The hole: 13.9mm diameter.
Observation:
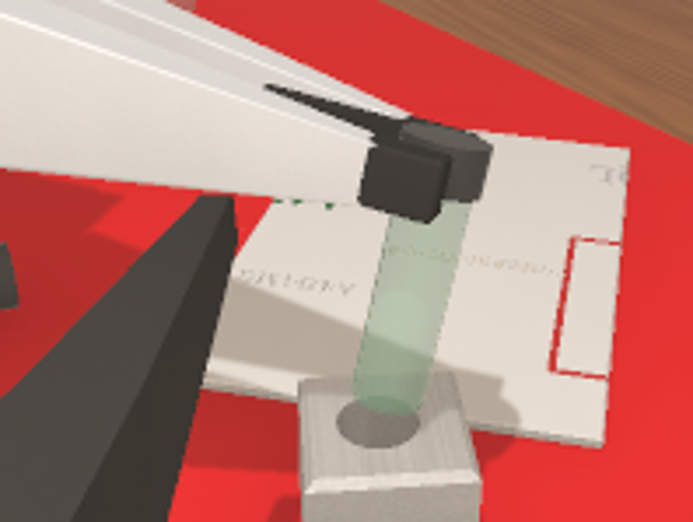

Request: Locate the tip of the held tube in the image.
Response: (386, 399)
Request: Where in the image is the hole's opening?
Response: (378, 421)
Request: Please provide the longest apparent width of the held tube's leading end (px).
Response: 66 px
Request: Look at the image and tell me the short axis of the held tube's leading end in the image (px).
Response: 27 px
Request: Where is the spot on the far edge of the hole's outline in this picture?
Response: (379, 396)
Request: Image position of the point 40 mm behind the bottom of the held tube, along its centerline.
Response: (440, 168)
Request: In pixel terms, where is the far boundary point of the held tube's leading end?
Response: (384, 386)
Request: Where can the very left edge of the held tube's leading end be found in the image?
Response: (353, 393)
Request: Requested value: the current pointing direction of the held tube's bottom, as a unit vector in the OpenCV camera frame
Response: [-0.23, 0.94, 0.25]
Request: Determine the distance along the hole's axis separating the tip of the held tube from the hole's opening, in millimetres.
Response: 4.9 mm
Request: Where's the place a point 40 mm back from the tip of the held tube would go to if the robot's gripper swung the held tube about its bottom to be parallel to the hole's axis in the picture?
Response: (392, 183)
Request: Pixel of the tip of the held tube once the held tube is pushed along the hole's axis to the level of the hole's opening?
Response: (385, 423)
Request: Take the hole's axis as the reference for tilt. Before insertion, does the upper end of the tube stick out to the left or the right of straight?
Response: right
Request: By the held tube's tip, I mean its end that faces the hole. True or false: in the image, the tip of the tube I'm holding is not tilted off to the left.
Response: False
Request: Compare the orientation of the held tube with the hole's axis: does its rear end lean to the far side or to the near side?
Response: far side
